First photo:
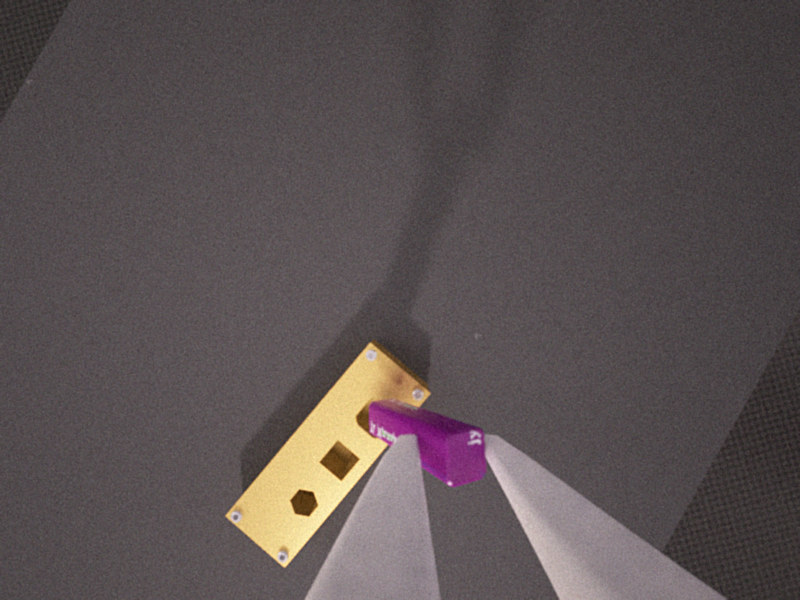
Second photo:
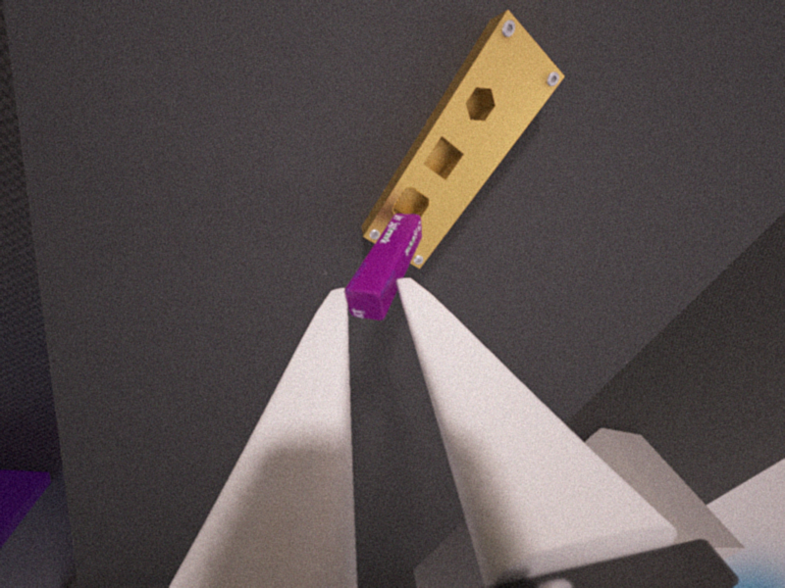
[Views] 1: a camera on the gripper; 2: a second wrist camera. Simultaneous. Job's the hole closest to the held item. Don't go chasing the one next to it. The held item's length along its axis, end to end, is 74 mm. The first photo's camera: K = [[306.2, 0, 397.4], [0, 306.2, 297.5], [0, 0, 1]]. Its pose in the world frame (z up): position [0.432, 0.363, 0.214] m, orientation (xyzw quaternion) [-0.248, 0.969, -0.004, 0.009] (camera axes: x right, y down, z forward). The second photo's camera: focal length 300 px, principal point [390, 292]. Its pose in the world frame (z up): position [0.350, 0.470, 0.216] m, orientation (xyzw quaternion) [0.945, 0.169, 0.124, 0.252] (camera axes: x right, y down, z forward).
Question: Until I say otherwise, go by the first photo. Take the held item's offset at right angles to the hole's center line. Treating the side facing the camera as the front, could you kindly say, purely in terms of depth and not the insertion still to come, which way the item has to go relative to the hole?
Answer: Toward the back
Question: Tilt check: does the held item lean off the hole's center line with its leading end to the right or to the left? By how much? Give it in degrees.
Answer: Left, 25 degrees
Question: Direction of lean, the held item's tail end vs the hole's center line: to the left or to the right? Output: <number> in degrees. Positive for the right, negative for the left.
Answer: 25
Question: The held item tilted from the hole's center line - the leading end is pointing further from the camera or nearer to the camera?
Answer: Further
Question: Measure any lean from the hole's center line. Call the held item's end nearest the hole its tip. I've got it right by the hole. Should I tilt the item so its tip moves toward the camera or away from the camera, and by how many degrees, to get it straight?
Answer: Tip toward the camera, 14°
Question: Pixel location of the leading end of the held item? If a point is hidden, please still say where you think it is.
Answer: [383, 415]
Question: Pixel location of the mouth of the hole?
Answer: [375, 418]
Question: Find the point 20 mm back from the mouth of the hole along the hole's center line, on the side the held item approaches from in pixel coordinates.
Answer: [371, 431]
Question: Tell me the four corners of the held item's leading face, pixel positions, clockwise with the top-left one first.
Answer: [369, 402], [395, 399], [396, 428], [370, 433]
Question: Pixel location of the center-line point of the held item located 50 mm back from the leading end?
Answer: [431, 438]
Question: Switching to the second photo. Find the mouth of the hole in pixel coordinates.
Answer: [411, 206]
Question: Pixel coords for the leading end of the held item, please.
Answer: [408, 226]
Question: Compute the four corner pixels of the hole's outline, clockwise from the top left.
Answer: [408, 185], [432, 201], [414, 226], [391, 211]
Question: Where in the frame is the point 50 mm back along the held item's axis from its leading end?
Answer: [381, 274]
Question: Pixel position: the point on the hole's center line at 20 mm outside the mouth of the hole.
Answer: [418, 215]
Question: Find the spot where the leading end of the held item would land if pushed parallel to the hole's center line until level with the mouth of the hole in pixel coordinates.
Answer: [403, 218]
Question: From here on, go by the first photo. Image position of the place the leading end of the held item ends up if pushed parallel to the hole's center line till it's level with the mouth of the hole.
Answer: [385, 406]
